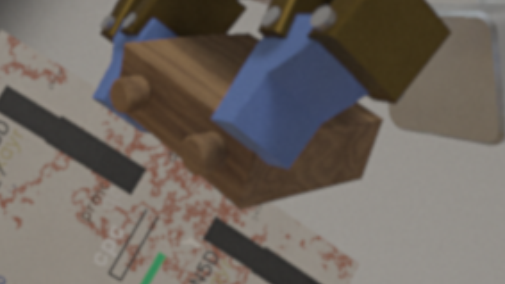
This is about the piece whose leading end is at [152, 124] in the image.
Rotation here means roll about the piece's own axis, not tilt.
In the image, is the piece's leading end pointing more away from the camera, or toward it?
toward
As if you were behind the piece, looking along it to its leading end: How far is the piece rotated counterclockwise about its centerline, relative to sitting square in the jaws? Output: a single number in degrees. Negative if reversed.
22.8
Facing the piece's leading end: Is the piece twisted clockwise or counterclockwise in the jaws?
clockwise
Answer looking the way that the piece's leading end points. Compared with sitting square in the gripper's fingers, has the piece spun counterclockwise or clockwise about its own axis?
counterclockwise
